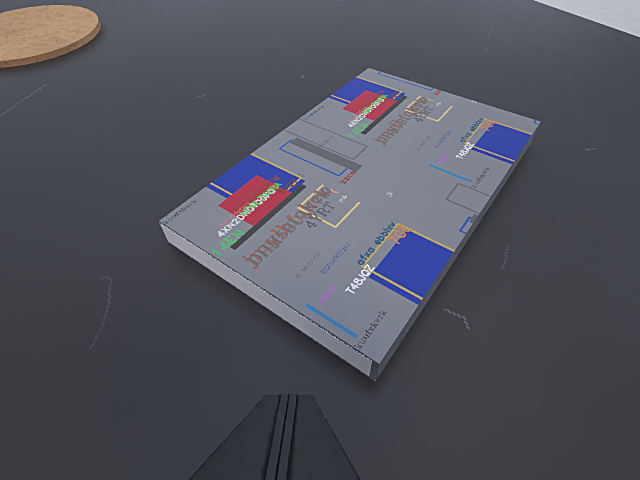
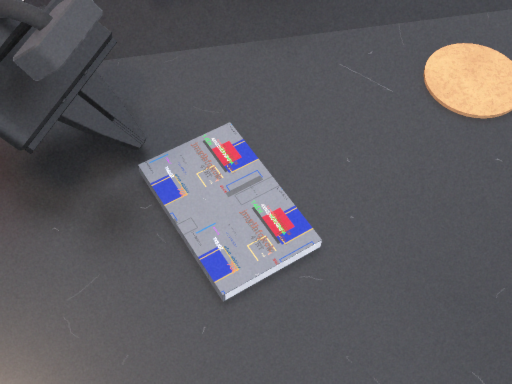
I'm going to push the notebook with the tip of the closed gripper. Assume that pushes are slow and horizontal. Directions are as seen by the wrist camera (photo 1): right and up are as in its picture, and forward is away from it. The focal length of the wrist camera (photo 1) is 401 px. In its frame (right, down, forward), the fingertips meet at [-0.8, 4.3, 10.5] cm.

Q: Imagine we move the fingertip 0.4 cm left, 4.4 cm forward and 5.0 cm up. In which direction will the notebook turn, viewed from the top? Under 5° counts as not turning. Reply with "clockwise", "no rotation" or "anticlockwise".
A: clockwise

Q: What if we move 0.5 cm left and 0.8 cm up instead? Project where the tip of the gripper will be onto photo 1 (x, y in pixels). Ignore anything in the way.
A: [269, 374]
